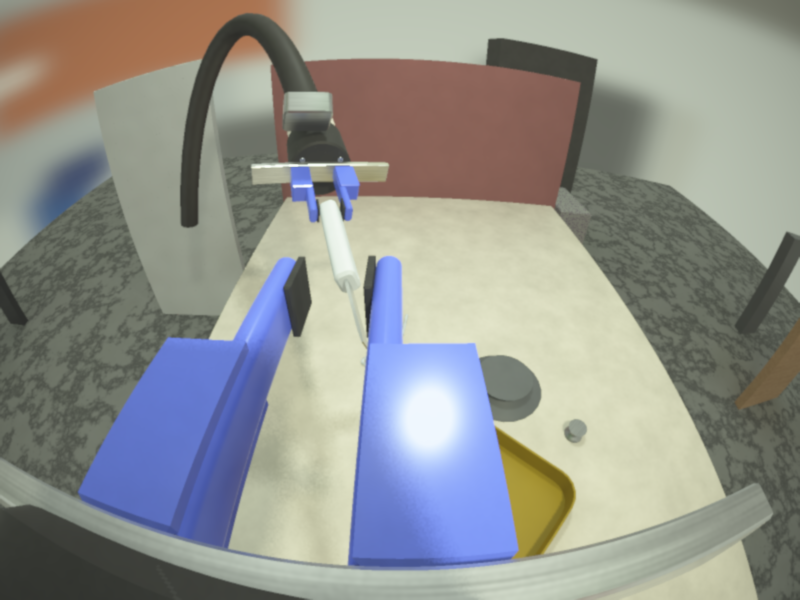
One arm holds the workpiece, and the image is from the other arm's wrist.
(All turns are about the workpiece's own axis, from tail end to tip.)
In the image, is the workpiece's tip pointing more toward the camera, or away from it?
Toward

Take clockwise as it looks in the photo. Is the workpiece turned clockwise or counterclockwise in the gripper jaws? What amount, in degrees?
Counterclockwise, 26 degrees
